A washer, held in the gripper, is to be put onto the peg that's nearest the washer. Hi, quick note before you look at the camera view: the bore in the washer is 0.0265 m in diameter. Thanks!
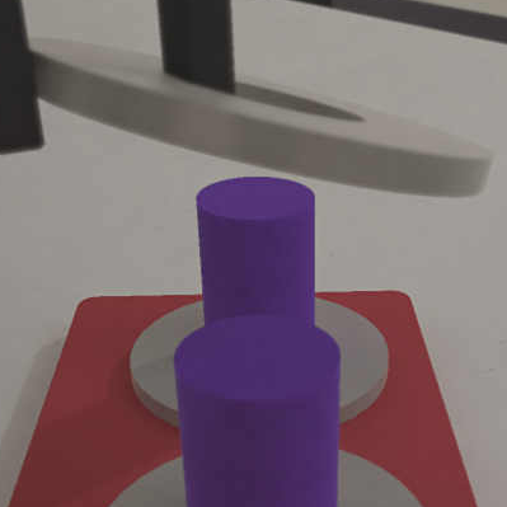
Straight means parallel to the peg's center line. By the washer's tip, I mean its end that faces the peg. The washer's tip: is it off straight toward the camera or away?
Toward, by 10°.
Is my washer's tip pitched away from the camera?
No.
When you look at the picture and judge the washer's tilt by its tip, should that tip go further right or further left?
The tip should go further right.
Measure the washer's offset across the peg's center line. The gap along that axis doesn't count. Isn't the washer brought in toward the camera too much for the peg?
Yes
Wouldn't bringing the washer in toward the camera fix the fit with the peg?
No
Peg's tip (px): [257, 354]
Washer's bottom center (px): [259, 131]
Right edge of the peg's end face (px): [340, 351]
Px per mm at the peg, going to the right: 6.5
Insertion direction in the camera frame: [-0.02, 0.85, 0.52]
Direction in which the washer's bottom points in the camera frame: [-0.24, 0.91, 0.33]
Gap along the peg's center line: 35.7 mm
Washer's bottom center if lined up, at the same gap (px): [250, 125]
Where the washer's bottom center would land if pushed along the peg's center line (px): [266, 363]
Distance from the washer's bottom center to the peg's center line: 3.0 mm
